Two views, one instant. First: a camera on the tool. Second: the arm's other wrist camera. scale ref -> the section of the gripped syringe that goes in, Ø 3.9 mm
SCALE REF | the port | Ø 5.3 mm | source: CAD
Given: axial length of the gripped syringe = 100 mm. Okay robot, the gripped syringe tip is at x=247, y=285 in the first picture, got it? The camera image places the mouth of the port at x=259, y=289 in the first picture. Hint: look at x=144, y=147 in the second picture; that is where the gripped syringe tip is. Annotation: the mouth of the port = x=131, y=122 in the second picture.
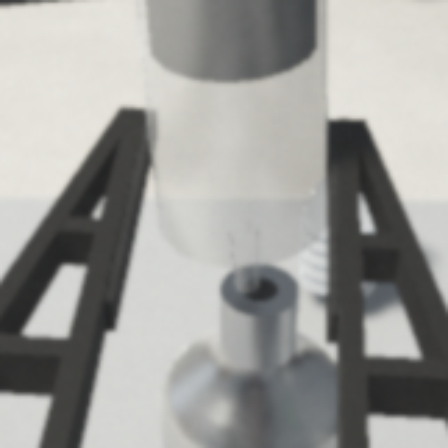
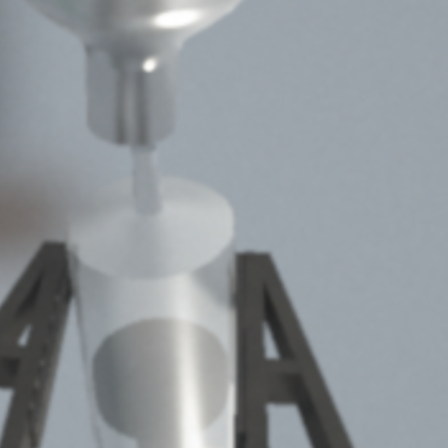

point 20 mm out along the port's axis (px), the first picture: x=264, y=177
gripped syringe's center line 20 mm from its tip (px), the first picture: x=240, y=169
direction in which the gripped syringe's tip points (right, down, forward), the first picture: [0.04, 0.85, 0.52]
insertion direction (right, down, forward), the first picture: [-0.03, 0.84, 0.54]
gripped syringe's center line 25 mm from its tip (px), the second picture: x=154, y=293
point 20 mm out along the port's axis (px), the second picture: x=131, y=245
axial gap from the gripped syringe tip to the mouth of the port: 0.0023 m
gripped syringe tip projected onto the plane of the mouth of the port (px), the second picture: x=144, y=131
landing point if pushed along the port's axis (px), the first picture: x=246, y=298

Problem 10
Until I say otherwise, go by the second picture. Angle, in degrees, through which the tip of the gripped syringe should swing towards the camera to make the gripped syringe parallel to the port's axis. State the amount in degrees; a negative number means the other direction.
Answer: -1

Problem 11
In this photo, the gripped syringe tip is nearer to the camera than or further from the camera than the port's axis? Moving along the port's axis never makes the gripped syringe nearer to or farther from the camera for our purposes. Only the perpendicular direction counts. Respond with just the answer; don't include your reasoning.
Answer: nearer

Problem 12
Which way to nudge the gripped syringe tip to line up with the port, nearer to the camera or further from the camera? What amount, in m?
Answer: further, 0.0022 m

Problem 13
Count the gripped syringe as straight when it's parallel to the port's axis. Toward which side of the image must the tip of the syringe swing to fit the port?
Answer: Right

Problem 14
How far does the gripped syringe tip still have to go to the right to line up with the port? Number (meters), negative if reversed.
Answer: -0.0016

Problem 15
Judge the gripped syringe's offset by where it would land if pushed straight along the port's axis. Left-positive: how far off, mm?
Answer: -1.6 mm
